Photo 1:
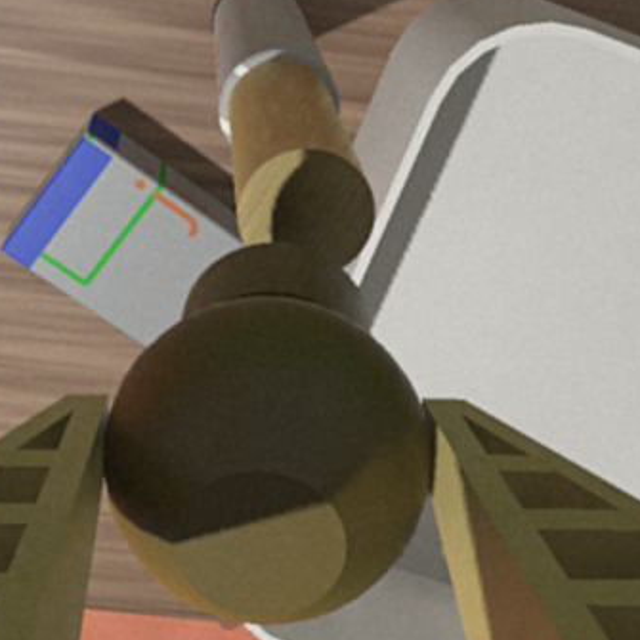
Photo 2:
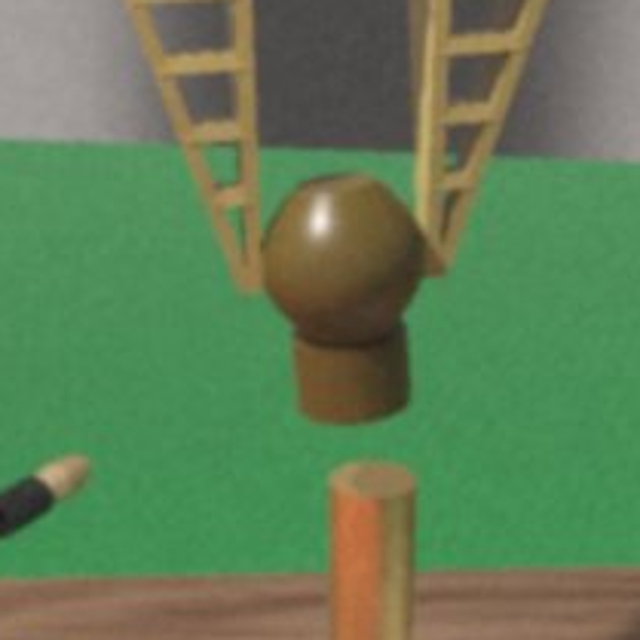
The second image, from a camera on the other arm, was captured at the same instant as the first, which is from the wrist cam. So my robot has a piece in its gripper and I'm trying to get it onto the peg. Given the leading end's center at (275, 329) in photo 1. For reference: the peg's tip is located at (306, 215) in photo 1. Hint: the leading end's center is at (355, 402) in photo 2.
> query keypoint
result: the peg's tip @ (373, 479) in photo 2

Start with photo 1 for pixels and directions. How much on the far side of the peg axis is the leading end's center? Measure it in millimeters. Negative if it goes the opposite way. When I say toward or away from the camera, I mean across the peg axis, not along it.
6.3
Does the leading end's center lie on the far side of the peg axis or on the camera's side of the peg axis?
Far side
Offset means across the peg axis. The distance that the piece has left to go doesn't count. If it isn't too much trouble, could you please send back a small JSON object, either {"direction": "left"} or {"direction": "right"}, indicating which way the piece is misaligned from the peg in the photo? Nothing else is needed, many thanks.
{"direction": "left"}
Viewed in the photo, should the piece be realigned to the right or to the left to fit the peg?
Right
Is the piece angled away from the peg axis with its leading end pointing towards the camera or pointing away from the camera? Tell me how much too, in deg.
Away, 1°
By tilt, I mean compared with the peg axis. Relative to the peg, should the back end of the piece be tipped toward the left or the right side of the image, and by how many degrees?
Toward the right side, 5 degrees
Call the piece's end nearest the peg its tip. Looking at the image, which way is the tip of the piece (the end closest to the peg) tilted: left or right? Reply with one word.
right
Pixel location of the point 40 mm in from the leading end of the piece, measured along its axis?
(262, 510)
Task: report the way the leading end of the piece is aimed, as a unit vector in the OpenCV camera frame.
[0.08, -0.35, 0.93]
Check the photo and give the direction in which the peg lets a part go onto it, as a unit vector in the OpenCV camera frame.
[-0.02, -0.35, 0.94]
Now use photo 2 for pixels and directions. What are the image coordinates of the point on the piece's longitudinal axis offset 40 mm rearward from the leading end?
(338, 211)
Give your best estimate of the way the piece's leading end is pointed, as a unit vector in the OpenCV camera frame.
[0.13, 0.89, 0.44]
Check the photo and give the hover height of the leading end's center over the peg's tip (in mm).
21.5 mm
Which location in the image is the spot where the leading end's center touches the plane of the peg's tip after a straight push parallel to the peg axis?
(354, 495)
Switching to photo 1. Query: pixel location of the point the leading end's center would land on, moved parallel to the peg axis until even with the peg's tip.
(266, 265)
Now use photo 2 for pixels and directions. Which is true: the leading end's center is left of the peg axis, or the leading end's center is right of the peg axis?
Left
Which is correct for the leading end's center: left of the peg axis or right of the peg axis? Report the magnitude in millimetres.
Left, 3.9 mm
